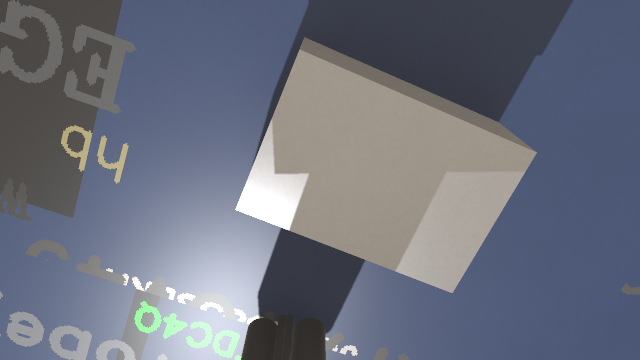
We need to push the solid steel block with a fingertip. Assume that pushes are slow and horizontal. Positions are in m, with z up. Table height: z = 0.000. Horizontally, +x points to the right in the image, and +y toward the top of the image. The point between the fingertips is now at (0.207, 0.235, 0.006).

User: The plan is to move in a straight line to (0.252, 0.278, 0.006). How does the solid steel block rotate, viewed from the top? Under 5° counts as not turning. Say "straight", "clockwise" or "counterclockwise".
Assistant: counterclockwise
